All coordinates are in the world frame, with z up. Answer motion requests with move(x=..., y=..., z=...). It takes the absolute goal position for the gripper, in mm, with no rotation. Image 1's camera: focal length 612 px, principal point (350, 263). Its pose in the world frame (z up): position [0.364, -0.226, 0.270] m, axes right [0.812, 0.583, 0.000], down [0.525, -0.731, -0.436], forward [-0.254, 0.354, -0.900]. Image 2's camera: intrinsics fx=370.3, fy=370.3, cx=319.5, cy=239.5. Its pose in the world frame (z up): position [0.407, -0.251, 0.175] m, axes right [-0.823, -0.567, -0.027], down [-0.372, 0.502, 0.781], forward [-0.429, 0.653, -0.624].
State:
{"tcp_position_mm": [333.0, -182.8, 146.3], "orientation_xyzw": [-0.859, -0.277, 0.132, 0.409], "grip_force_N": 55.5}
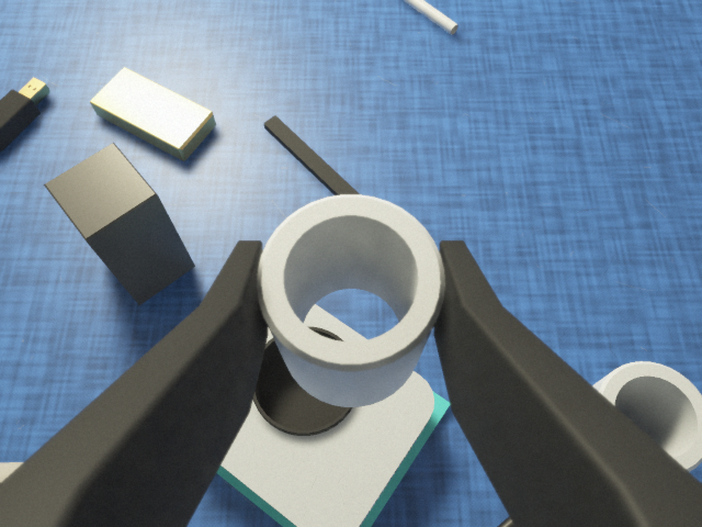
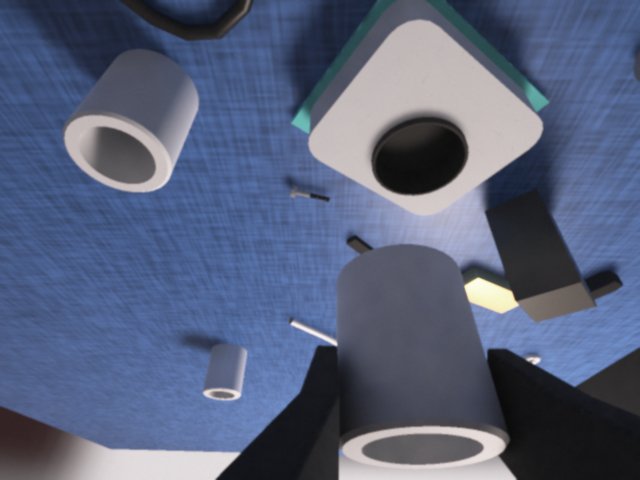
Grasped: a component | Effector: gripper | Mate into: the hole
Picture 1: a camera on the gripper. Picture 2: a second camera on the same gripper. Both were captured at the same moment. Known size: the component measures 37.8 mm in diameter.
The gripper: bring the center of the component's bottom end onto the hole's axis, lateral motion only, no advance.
move(x=315.3, y=-187.5, z=146.3)
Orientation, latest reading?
[-0.859, -0.277, 0.132, 0.409]
